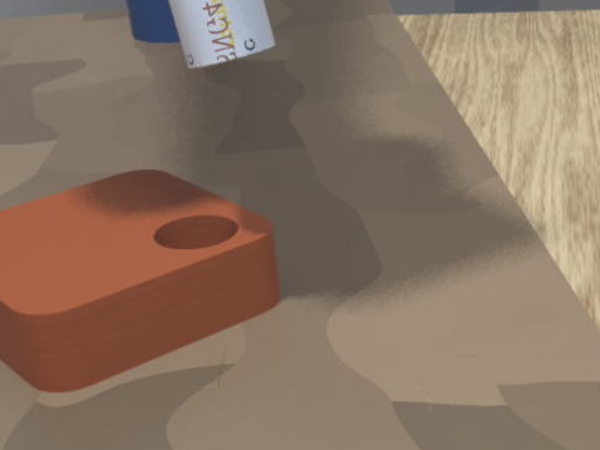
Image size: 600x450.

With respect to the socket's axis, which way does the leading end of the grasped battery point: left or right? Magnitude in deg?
9° right
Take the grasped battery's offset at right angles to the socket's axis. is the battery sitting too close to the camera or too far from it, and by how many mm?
too close to the camera, 8.4 mm
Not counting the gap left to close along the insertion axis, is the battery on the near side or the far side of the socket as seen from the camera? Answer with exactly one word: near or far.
near
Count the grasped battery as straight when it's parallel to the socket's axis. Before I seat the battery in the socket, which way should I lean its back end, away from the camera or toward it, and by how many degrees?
Toward the camera, by 11 degrees.
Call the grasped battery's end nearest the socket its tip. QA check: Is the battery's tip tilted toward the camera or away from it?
The tip is tilted 11° toward the camera.
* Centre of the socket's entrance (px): (196, 231)
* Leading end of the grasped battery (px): (232, 57)
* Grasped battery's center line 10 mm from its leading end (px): (220, 14)
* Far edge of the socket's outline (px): (194, 215)
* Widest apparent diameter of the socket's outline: 85 px
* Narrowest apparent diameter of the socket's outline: 33 px
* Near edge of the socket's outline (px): (197, 248)
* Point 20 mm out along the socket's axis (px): (185, 158)
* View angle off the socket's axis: 67°
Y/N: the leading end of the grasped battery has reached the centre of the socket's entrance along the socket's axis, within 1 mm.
No
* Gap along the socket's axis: 46.0 mm
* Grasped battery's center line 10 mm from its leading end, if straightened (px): (227, 13)
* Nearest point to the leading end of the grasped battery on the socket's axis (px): (169, 54)
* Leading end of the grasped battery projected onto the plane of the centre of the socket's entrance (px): (253, 237)
